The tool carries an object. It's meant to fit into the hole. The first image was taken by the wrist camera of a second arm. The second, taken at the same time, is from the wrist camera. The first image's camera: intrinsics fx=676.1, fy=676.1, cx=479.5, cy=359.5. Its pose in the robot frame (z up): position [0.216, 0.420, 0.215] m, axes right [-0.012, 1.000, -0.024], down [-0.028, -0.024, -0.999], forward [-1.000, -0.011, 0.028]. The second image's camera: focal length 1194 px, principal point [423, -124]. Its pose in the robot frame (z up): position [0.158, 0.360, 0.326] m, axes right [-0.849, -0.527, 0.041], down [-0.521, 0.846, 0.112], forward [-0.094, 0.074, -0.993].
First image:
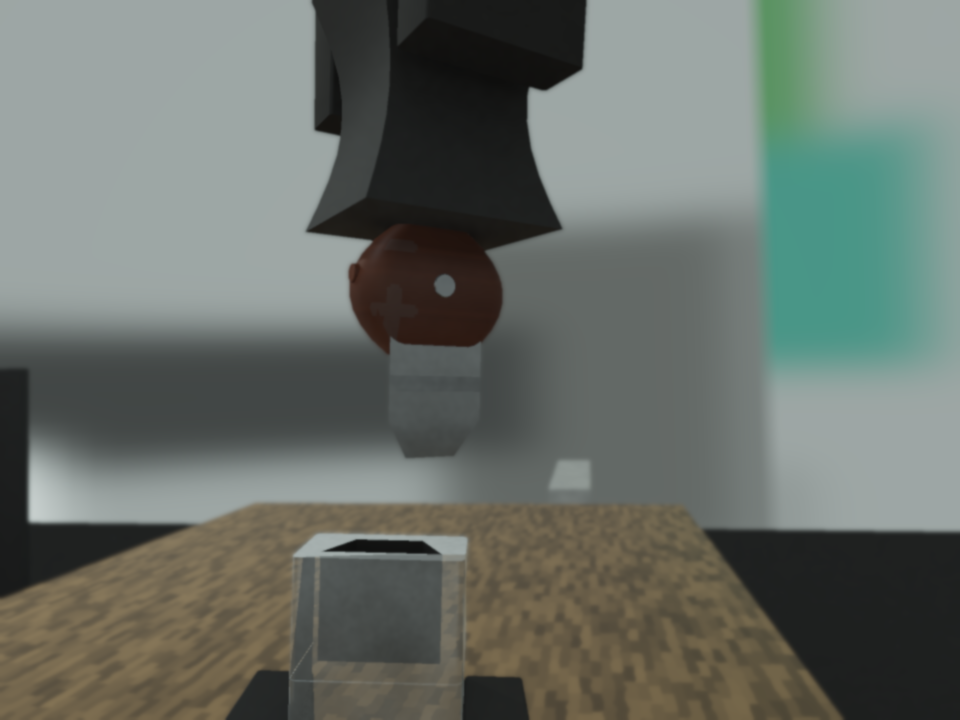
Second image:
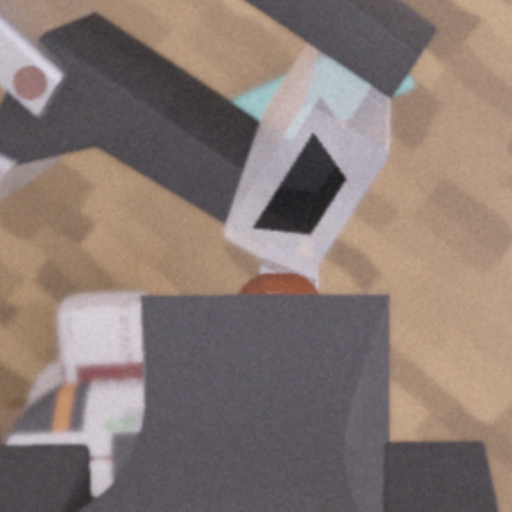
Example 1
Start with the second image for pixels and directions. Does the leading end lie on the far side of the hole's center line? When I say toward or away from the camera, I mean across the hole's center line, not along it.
Yes
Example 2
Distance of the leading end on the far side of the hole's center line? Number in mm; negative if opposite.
4.6
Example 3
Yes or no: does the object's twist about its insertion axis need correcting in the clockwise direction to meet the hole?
Yes
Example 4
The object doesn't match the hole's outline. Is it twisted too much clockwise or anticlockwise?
anticlockwise
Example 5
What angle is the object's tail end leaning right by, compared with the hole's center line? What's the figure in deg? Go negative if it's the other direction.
0
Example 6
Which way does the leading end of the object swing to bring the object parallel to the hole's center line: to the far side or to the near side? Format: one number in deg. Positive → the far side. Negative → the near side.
0
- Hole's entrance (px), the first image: [385, 546]
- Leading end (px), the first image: [424, 456]
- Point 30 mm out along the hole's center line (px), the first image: [392, 285]
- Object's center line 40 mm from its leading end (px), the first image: [432, 121]
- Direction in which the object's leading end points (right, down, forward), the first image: [-0.02, 1.00, -0.02]
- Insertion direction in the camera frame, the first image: [-0.02, 1.00, -0.03]
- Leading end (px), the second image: [297, 276]
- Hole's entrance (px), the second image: [305, 193]
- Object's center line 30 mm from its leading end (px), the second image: [262, 456]
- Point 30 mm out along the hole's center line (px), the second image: [278, 335]
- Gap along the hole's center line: 10.1 mm
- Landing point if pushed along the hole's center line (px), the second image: [305, 233]
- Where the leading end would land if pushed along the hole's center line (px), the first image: [422, 541]
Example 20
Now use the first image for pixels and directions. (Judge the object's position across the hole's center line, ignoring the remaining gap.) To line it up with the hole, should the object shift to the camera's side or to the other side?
the camera's side
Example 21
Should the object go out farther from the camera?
No
